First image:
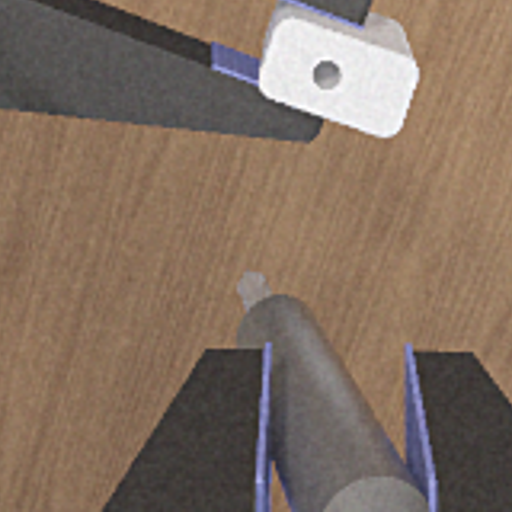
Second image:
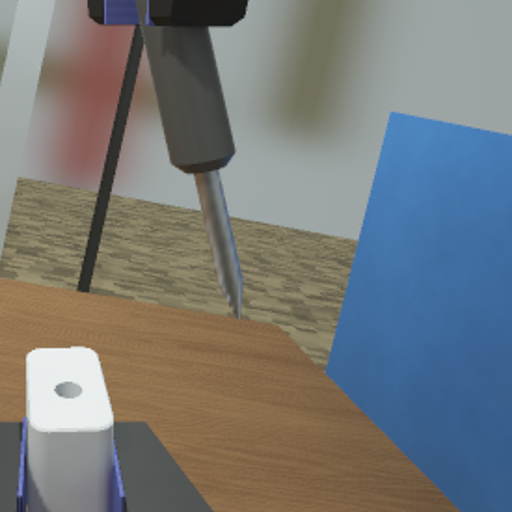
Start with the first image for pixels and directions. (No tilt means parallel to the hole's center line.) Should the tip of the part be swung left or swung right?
It should be swung right.
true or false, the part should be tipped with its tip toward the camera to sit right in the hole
true
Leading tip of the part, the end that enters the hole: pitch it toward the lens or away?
Toward the lens
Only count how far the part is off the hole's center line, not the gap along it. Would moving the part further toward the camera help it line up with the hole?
Yes
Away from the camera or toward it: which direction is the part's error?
Away from the camera.
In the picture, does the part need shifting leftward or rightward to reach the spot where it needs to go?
It needs shifting rightward.
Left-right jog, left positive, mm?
-11.4 mm
